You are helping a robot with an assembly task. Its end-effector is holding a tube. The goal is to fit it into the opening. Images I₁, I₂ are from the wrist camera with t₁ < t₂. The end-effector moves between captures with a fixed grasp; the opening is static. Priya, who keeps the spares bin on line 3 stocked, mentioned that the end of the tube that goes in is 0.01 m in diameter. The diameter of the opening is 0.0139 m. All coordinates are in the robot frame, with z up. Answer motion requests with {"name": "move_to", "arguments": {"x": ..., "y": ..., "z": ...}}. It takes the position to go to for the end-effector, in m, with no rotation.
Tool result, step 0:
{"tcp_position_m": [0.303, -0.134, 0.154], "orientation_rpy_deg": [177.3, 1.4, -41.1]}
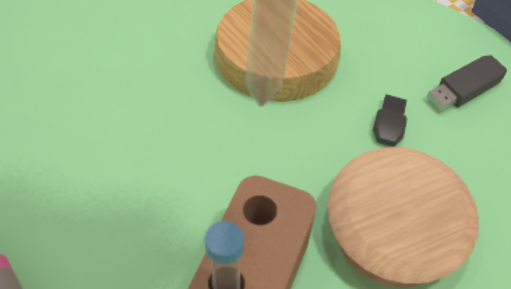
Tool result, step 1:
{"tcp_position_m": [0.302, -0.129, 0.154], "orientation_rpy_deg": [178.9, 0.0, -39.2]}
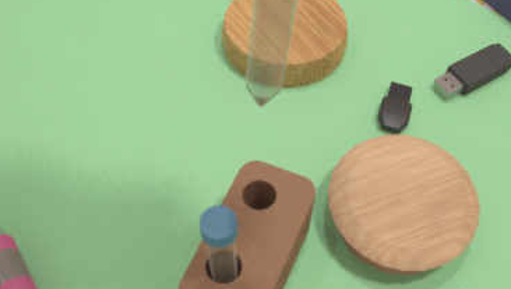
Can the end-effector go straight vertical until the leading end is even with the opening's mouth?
{"name": "move_to", "arguments": {"x": 0.302, "y": -0.129, "z": 0.080}}
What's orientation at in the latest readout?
[178.9, 0.0, -39.2]
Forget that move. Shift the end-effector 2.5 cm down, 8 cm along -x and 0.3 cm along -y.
{"name": "move_to", "arguments": {"x": 0.222, "y": -0.132, "z": 0.129}}
